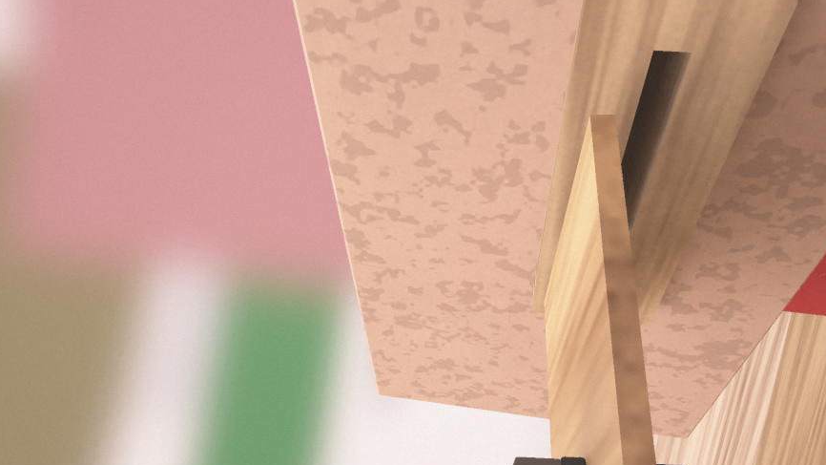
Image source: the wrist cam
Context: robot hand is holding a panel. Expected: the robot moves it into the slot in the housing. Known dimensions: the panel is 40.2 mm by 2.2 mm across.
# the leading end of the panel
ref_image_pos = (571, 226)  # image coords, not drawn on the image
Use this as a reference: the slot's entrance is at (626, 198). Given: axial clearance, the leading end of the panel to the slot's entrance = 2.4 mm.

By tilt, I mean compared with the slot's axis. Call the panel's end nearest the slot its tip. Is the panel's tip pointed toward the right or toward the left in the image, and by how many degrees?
Toward the left, 5°
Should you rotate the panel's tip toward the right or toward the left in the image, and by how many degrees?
Toward the right, 5°
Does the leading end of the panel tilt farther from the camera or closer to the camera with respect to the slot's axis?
closer
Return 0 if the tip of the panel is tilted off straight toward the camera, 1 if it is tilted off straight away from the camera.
0
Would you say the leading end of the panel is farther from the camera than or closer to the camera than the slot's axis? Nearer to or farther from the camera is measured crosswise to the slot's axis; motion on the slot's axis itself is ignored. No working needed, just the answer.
farther
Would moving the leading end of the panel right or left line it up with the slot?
right
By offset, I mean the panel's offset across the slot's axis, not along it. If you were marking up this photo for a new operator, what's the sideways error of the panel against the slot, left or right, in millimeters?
Left, 5.8 mm
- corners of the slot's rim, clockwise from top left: (653, 50), (692, 52), (609, 296), (584, 293)
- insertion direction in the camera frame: [0.18, -0.79, 0.58]
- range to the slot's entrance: 8.2 cm
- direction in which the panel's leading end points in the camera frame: [0.07, -0.86, 0.51]
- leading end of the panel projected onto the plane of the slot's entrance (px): (572, 210)
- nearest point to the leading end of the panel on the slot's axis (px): (626, 215)
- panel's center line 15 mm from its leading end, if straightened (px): (567, 346)
